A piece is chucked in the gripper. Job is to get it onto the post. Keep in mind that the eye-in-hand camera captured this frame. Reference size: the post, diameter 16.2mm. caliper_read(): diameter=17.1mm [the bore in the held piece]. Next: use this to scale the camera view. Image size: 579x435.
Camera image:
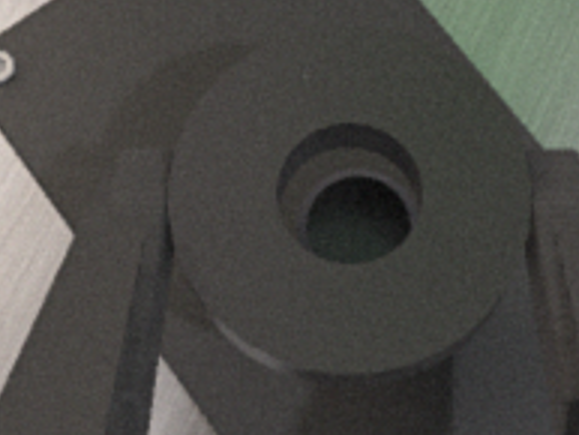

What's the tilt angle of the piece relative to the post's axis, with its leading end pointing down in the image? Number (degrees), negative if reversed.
0

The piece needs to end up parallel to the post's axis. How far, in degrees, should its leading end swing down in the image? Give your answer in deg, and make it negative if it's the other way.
0

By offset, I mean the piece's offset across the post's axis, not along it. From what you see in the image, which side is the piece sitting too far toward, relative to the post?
The left

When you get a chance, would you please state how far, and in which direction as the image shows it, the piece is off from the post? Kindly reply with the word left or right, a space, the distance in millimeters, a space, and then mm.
left 1.3 mm
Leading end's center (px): (349, 214)
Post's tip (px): (358, 225)
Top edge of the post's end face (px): (358, 175)
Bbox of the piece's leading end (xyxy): [176, 53, 521, 386]
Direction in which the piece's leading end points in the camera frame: [0.00, 0.31, 0.95]

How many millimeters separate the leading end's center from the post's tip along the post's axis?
Unclear from nearly end-on: roughly 0 to 18 mm. A look from the side would settle it.
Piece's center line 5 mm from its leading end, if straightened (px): (349, 203)
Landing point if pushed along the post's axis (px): (348, 238)
